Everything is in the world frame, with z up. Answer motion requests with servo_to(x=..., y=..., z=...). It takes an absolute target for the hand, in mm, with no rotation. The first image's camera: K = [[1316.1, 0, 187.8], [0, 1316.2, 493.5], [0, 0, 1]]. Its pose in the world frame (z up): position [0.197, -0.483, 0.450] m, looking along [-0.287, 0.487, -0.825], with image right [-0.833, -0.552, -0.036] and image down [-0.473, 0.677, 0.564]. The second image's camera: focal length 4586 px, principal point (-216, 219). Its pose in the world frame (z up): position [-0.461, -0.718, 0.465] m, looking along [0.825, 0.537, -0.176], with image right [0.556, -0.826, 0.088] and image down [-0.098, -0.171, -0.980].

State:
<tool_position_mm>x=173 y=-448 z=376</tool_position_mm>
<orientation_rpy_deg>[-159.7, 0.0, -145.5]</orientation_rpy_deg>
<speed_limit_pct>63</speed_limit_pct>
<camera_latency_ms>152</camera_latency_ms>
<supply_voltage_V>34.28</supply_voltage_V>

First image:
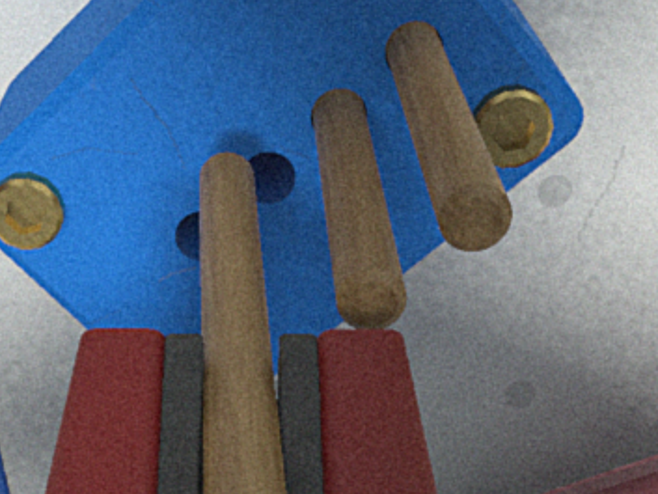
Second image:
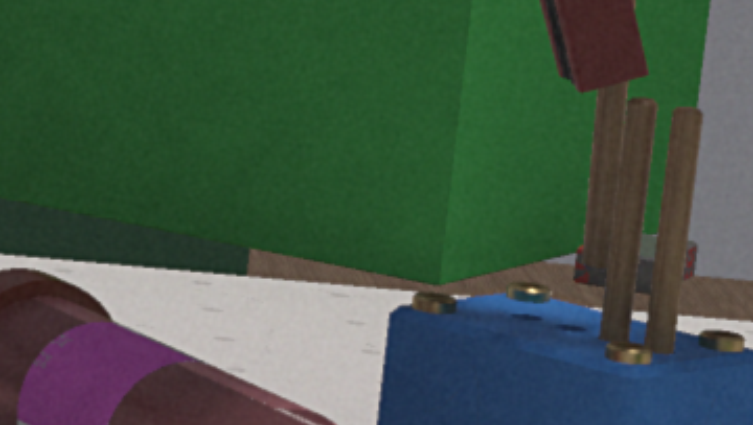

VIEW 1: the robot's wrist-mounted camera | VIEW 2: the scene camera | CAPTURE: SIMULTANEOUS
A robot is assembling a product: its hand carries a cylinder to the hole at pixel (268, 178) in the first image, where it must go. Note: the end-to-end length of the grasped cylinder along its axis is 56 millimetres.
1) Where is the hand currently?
x=173 y=-448 z=376
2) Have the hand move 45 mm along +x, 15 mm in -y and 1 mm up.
servo_to(x=218, y=-463, z=377)
